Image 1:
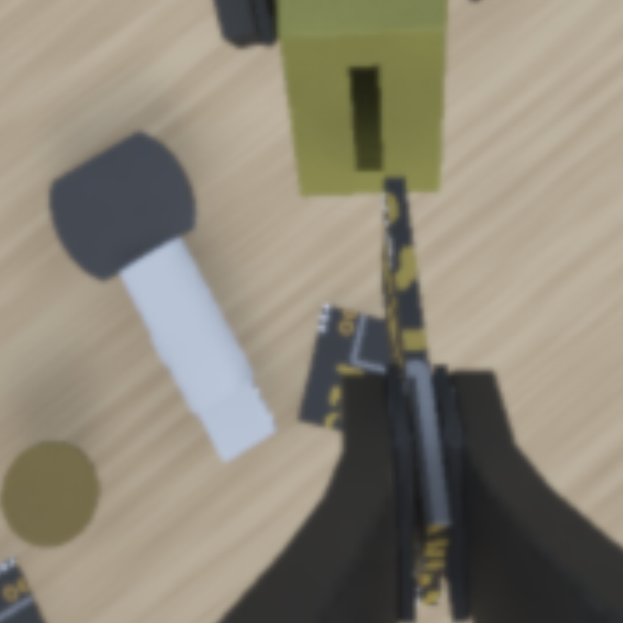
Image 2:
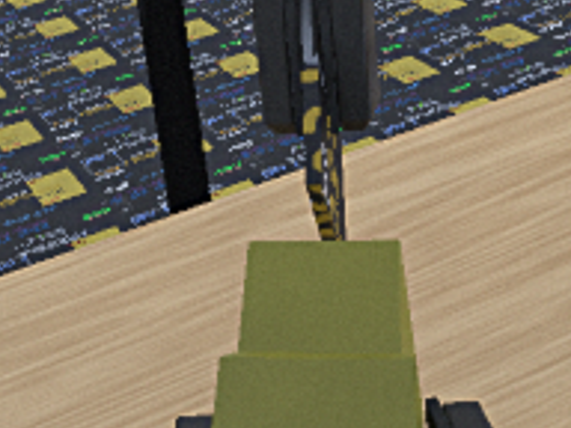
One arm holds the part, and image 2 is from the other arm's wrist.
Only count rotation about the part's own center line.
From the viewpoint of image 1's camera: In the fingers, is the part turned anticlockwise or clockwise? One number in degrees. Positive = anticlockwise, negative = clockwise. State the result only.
0.1
